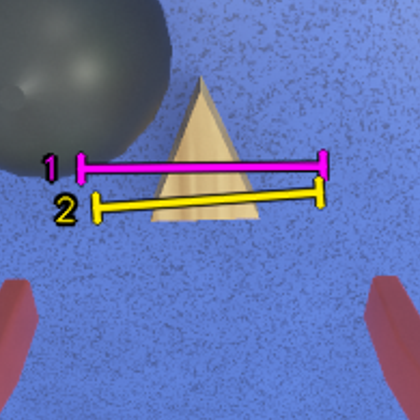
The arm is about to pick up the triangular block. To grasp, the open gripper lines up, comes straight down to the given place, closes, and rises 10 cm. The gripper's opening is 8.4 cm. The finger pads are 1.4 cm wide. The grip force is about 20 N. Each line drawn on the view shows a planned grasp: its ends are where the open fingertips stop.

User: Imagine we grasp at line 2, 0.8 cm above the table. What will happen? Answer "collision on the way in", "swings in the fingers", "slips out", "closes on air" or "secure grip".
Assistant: secure grip
